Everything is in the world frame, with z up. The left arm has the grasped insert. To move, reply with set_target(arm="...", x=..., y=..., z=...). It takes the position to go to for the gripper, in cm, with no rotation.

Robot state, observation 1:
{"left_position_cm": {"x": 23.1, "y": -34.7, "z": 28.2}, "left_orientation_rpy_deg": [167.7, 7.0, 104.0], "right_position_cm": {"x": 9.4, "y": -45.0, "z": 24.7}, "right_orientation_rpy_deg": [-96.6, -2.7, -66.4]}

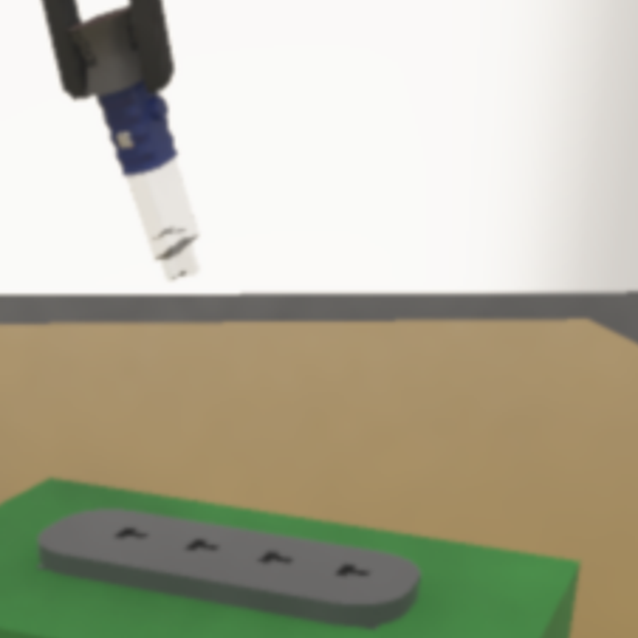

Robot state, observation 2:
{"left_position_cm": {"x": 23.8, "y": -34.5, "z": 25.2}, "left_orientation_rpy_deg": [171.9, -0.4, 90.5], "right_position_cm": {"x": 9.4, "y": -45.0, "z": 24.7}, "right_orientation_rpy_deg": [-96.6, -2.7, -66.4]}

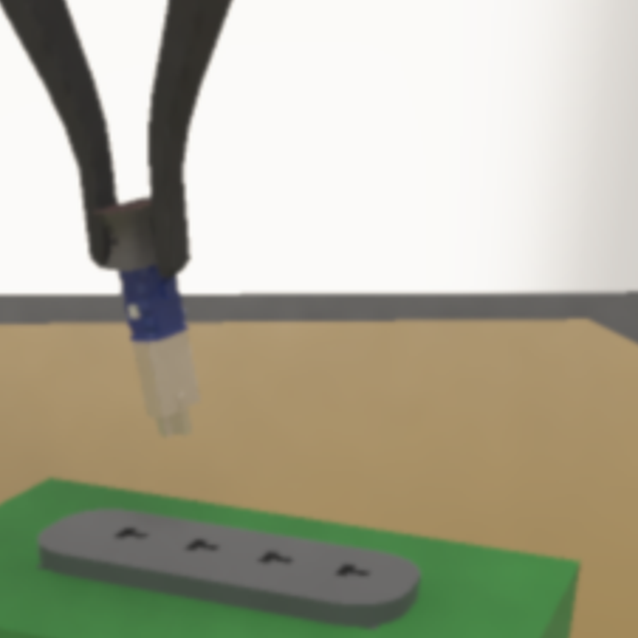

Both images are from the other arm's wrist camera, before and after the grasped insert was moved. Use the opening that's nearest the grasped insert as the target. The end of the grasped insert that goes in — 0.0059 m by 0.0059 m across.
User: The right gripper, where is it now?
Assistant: {"x": 9.4, "y": -45.0, "z": 24.7}

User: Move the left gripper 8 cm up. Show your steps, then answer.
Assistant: Now at {"x": 23.8, "y": -34.5, "z": 25.2}
Move by {"x": 0.0, "y": 0.0, "z": 8.0}
x: 23.8 + 0.0 = 23.8
y: -34.5 + 0.0 = -34.5
z: 25.2 + 8.0 = 33.2
Answer: set_target(arm="left", x=23.8, y=-34.5, z=33.2)

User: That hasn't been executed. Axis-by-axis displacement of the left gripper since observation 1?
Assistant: {"x": 0.7, "y": 0.2, "z": -3.0}

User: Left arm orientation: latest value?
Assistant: [171.9, -0.4, 90.5]
